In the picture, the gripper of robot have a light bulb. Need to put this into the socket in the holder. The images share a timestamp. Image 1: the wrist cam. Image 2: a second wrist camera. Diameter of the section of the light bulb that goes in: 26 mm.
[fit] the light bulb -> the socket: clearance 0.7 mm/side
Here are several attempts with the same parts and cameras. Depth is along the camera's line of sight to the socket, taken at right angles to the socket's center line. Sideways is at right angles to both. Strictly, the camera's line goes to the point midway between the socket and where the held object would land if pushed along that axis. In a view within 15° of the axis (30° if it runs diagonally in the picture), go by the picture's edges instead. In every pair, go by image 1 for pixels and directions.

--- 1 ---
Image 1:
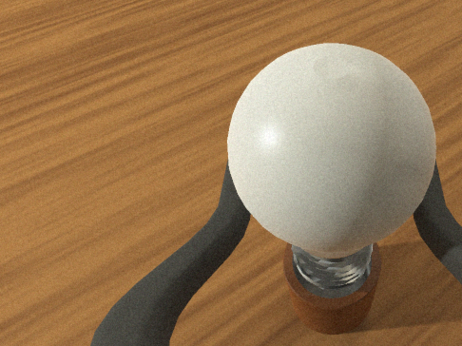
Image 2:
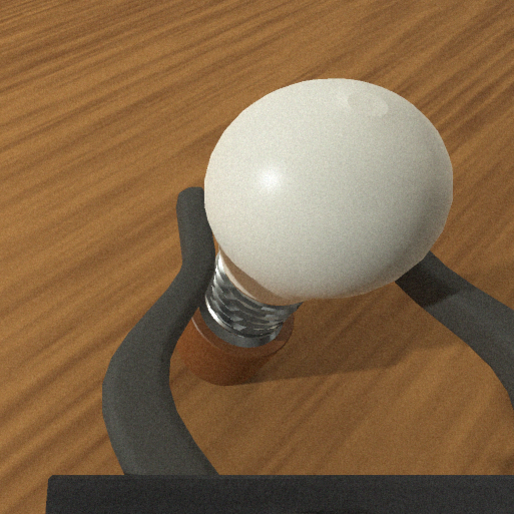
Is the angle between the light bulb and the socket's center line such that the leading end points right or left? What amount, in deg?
0°
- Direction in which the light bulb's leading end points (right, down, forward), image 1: [0.01, 0.59, 0.81]

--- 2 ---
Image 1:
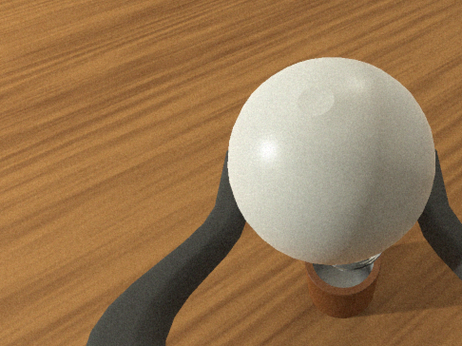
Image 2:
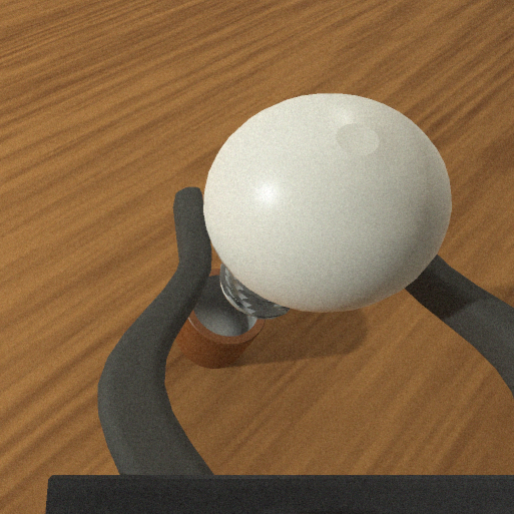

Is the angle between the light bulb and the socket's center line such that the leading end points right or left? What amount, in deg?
6° right
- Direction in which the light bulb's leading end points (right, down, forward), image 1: [0.12, 0.44, 0.89]

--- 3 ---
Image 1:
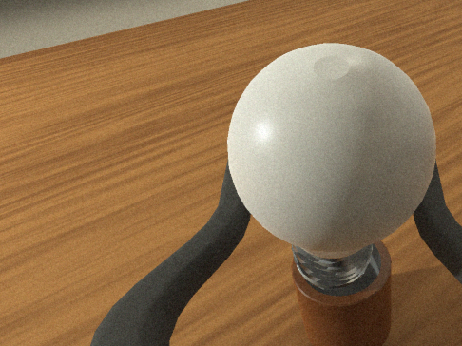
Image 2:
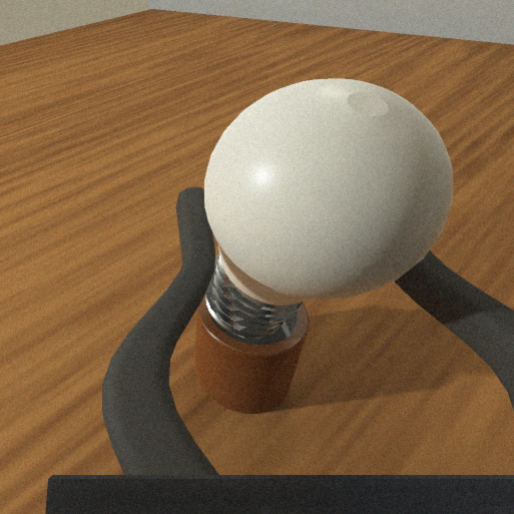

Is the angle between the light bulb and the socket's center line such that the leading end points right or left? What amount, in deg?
4° left
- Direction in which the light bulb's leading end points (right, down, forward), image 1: [0.01, 0.59, 0.81]

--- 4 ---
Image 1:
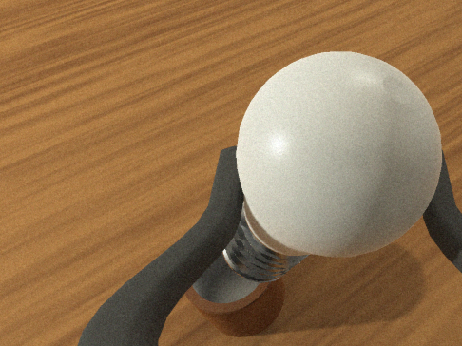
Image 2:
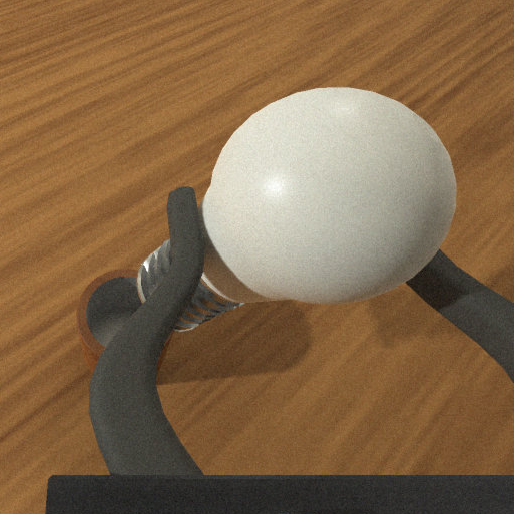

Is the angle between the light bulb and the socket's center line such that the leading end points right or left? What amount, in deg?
23° left
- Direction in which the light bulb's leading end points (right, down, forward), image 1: [-0.47, 0.50, 0.73]

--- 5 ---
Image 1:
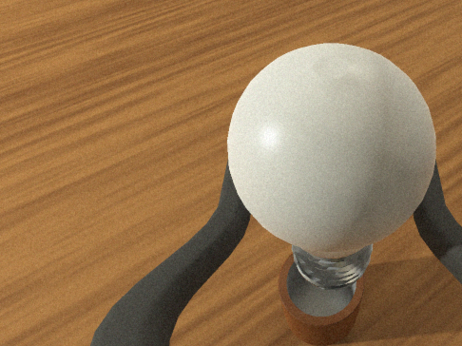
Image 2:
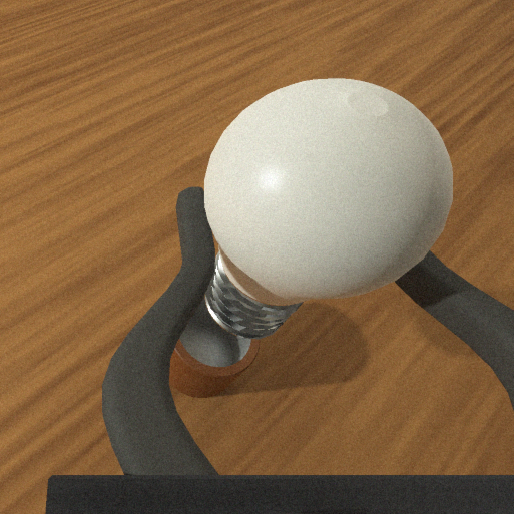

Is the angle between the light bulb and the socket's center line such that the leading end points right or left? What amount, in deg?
1° right
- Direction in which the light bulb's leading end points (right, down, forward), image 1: [0.01, 0.59, 0.81]
